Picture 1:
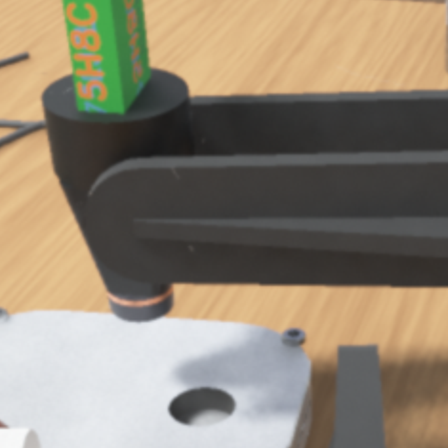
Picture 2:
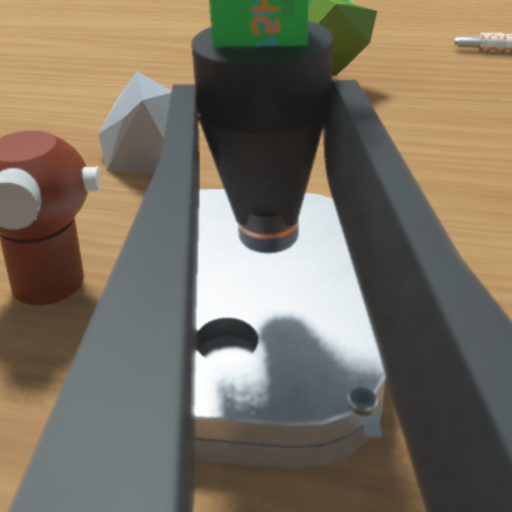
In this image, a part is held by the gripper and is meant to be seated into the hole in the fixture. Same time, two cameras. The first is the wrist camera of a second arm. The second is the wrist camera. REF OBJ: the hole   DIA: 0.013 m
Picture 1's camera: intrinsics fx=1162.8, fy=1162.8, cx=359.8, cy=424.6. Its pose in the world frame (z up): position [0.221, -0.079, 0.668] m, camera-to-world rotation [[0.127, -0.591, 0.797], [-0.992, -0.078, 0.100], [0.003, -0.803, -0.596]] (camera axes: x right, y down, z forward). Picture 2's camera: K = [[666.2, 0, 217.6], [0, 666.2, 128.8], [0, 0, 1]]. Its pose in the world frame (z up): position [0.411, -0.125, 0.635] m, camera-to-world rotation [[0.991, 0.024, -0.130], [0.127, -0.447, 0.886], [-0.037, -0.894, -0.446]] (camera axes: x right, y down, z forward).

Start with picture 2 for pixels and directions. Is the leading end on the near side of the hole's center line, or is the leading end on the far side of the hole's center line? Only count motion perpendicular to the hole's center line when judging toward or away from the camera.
far side

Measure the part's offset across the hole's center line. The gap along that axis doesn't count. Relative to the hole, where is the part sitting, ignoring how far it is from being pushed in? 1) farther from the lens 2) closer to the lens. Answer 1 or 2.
1

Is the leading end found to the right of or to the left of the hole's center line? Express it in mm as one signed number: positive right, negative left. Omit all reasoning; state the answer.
8.9

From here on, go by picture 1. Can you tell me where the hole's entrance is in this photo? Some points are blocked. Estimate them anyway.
(202, 406)

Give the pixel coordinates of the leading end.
(142, 305)

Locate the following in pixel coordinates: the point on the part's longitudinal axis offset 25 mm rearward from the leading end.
(127, 185)

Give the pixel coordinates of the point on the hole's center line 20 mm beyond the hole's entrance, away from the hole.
(193, 316)

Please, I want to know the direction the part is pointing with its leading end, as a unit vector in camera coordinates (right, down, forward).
[-0.01, 0.79, 0.62]

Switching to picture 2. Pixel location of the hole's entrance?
(226, 339)

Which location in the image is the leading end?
(268, 236)

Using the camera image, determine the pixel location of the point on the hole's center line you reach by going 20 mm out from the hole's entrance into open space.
(222, 258)

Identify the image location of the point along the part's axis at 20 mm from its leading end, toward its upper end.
(265, 149)

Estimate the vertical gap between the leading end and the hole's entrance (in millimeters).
16.8

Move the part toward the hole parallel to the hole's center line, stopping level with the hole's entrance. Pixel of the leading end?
(268, 300)

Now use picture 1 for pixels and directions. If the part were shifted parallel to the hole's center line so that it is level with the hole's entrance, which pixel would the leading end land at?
(151, 379)

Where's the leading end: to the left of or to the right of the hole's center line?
left

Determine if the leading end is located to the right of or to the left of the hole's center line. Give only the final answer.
left
